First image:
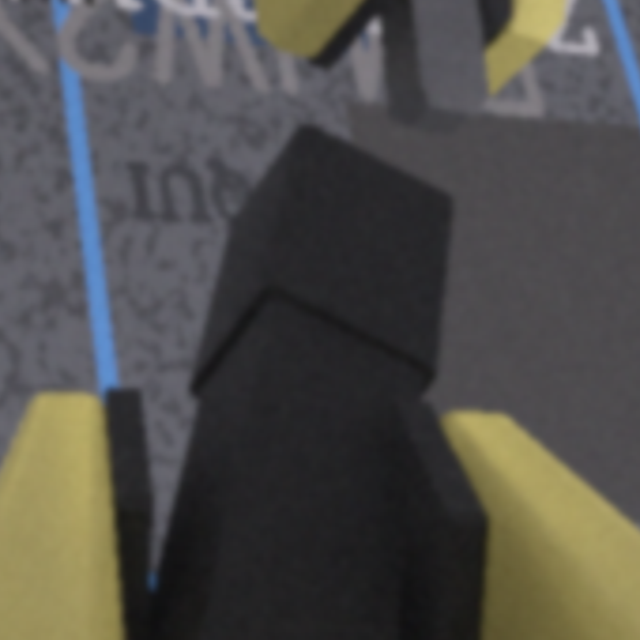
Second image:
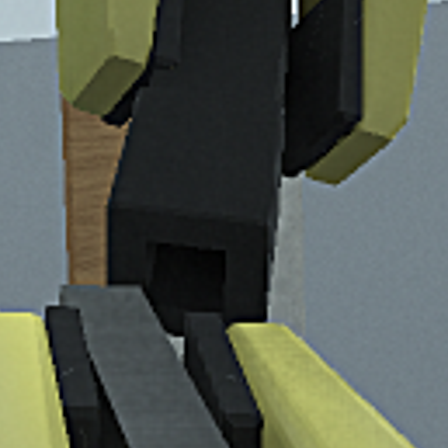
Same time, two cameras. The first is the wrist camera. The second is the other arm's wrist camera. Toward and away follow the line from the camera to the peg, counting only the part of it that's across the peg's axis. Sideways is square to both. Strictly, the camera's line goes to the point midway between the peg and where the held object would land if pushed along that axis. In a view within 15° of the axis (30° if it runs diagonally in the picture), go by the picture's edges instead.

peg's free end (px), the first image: (440, 121)
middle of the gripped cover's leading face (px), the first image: (339, 211)
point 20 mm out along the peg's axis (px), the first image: (471, 387)
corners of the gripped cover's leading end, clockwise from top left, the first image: (303, 116), (459, 196), (374, 300), (226, 225)
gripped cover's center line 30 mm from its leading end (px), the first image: (277, 557)
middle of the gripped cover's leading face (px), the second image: (184, 277)
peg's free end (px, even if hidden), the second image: (95, 317)
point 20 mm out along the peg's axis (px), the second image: (48, 215)
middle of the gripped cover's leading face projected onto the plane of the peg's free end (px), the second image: (214, 325)
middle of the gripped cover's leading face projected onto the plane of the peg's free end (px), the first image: (331, 104)

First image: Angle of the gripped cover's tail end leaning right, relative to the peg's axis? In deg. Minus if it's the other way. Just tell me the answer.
-8

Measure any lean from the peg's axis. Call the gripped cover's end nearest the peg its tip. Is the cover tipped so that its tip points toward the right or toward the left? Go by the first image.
Its tip points toward the right.

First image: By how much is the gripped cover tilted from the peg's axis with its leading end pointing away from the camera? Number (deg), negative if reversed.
+25

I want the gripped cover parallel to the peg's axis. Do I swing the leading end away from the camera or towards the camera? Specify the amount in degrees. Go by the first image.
towards, 25°

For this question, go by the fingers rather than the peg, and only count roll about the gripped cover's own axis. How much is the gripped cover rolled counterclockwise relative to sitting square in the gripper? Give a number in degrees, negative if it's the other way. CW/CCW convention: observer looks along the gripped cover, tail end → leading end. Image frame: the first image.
-22

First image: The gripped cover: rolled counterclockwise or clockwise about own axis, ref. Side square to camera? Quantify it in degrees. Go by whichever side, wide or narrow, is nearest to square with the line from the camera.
clockwise, 21°

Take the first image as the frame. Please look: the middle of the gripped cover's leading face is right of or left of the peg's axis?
left

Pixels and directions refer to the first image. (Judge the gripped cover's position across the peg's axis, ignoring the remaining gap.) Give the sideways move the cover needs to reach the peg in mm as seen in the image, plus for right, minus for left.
+7.5 mm

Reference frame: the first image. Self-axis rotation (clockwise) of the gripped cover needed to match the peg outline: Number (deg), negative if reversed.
-3

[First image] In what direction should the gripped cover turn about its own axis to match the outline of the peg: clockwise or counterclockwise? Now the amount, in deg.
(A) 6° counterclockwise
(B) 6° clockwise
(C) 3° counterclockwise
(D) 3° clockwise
C

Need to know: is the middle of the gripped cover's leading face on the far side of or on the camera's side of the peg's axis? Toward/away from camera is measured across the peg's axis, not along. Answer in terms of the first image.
camera's side
